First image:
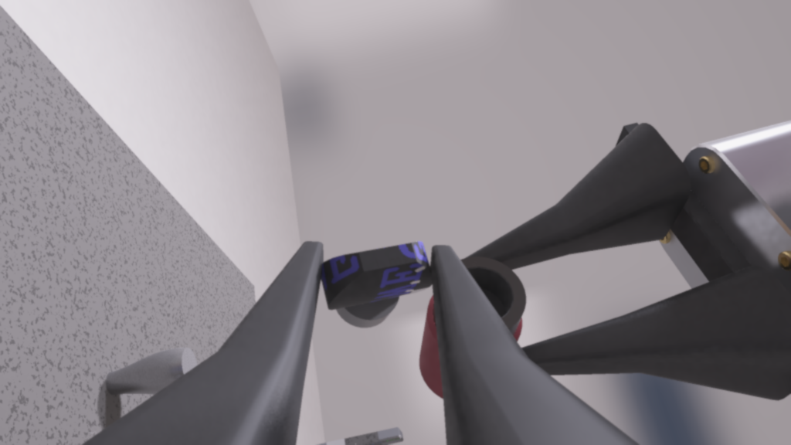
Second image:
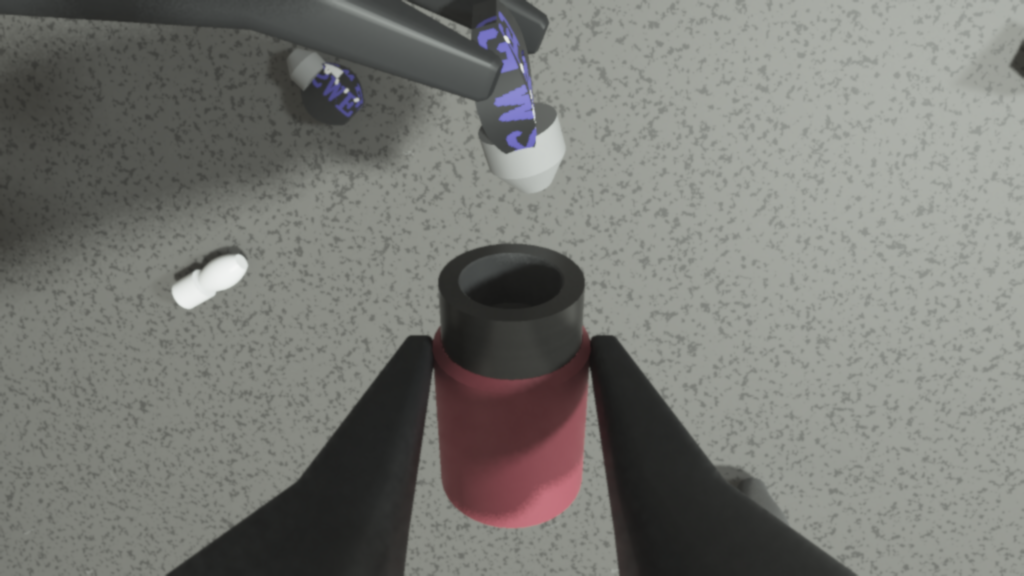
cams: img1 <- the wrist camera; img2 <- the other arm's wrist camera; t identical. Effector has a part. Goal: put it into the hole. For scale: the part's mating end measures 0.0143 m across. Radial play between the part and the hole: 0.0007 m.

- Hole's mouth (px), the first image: [481, 293]
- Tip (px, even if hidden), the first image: [359, 304]
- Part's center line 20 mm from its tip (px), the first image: [375, 277]
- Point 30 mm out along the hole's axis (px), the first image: [503, 220]
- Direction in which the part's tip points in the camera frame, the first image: [-0.22, 0.41, 0.89]
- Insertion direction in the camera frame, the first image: [-0.04, 0.61, 0.79]
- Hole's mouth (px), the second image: [511, 279]
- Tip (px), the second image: [534, 182]
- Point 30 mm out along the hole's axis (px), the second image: [511, 87]
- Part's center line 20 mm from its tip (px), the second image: [505, 84]
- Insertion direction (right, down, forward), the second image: [0.00, 0.84, 0.54]
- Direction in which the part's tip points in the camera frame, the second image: [0.26, 0.75, 0.61]
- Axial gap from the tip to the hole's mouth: 2 mm
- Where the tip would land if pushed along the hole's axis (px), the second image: [534, 192]
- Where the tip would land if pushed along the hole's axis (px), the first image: [359, 309]
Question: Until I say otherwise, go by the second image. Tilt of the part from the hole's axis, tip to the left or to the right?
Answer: Right
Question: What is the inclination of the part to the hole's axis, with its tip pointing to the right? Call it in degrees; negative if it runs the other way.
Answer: 15
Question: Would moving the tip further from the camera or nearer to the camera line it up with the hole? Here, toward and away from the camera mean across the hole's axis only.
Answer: Nearer
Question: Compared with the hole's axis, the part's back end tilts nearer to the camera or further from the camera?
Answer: Nearer
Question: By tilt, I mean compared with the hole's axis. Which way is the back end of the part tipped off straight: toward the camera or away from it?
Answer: The back end is tipped toward the camera.
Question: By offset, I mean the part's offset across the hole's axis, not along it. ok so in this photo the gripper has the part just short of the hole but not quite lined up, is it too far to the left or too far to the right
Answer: too far to the right
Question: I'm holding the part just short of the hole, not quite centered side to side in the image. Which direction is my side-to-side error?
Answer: Rightward.
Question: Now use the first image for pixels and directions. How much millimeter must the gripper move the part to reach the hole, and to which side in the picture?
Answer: 29 mm to the right
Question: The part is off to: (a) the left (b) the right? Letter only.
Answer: a
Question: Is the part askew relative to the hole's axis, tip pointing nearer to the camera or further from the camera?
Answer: Further
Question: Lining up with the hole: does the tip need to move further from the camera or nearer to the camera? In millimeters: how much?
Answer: 10 mm further
